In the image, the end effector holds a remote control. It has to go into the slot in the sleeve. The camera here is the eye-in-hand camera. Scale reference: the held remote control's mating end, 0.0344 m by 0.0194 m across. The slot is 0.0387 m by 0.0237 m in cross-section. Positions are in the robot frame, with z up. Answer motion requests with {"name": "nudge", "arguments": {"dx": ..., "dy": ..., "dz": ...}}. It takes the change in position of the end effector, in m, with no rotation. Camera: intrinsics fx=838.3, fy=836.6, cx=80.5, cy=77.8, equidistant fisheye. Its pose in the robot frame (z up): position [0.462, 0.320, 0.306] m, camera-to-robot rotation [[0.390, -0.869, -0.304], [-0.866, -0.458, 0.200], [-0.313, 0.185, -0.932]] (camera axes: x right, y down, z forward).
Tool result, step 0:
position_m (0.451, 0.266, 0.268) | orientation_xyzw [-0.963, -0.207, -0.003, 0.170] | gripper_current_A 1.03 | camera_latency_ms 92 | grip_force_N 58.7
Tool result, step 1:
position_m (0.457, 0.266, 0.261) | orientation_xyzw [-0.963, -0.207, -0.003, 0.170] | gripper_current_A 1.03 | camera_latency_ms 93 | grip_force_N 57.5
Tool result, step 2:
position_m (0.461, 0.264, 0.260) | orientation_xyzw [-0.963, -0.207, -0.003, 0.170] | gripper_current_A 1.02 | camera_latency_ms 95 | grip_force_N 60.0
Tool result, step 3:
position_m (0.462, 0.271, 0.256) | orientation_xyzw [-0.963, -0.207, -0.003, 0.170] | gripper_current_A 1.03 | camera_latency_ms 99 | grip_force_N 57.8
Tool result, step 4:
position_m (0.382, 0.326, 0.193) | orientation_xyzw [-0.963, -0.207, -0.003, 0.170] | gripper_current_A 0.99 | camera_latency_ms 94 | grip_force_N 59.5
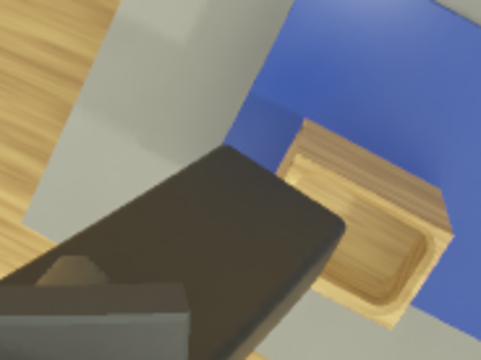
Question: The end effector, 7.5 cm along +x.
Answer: {"name": "nudge", "arguments": {"dx": 0.075, "dy": 0.000, "dz": 0.000}}
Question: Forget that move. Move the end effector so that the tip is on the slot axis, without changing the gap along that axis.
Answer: {"name": "nudge", "arguments": {"dx": -0.006, "dy": -0.023, "dz": 0.000}}
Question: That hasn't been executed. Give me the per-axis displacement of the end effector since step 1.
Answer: (-0.075, 0.060, -0.068)
